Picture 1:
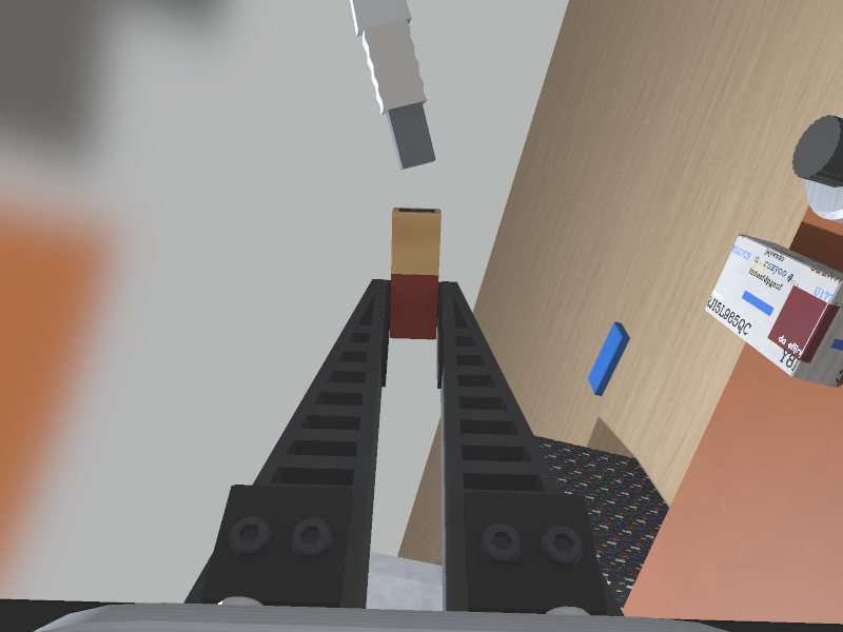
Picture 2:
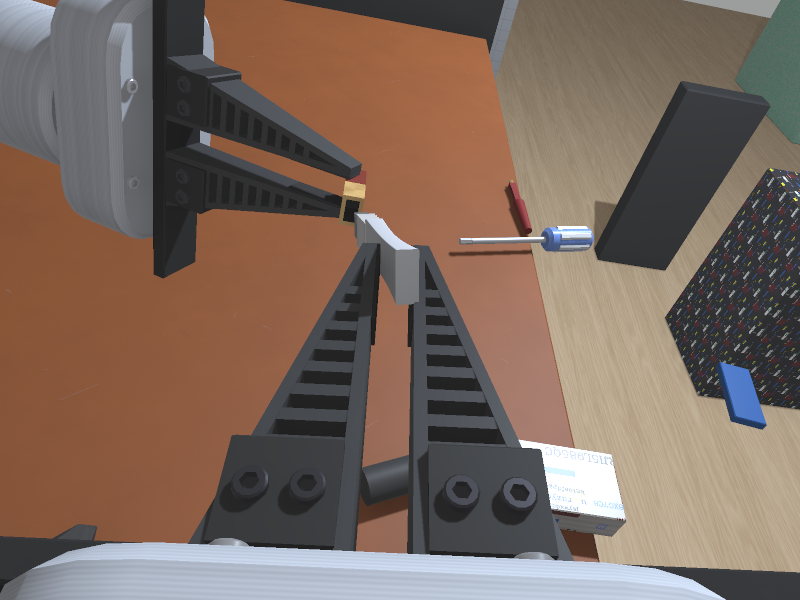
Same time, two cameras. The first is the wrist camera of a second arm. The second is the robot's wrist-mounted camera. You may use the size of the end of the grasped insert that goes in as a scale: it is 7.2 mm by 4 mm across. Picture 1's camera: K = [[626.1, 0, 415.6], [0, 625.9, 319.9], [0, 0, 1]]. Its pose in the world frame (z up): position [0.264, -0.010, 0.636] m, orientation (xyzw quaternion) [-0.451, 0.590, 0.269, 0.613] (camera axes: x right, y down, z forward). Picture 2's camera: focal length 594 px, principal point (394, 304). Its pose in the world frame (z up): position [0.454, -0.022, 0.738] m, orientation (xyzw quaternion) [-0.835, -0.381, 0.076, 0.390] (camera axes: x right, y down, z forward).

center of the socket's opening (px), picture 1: (416, 210)
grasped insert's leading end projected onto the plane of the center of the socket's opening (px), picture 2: (361, 212)
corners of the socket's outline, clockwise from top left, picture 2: (346, 199), (359, 201), (355, 223), (342, 220)
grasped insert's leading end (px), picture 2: (360, 224)
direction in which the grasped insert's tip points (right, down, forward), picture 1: [0.25, 0.95, 0.19]
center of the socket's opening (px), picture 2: (351, 211)
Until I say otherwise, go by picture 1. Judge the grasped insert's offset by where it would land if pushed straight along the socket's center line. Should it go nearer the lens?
Yes
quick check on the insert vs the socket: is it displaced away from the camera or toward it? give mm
away from the camera, 3.4 mm
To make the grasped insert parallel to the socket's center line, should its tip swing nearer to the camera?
no
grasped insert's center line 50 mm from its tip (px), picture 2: (389, 256)
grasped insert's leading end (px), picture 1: (417, 165)
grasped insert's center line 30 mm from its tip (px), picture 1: (380, 15)
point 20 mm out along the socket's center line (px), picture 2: (348, 237)
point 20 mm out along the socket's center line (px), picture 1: (420, 109)
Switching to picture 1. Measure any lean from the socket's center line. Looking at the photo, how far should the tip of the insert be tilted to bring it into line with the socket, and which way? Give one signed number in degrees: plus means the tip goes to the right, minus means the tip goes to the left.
-16.1°
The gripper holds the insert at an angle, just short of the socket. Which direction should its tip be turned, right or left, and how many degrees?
Left, 16.1 degrees
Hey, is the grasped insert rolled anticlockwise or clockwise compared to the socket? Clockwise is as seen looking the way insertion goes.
anticlockwise
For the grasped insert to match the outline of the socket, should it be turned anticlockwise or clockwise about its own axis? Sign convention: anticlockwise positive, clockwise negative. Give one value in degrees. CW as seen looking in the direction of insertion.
-10.2
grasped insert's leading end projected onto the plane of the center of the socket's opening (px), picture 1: (416, 208)
